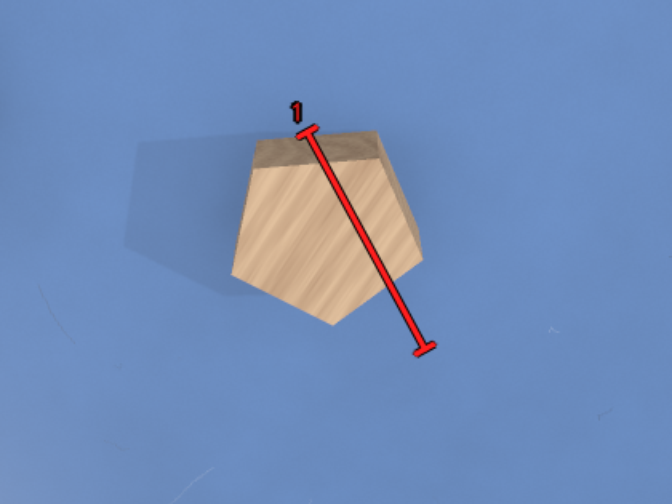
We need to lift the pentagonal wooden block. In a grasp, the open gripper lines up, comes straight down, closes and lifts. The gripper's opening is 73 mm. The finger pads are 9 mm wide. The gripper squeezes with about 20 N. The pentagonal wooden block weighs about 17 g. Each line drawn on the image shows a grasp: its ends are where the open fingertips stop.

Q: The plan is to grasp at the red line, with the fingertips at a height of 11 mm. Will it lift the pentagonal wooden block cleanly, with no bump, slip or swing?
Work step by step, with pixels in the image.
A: Open fingertips: (307, 132) and (424, 349)
Way in: clear.
The fingers overlap it by 6 mm from their tips.
Width at the pads: 41 mm
Once gripped, the pads press on it about 20° from head-on.
Weight: about 17 g
Center of mass: (324, 224), 8 mm horizontally from the middle of where it's gripped
The pads can hold that.
Answer: Yes
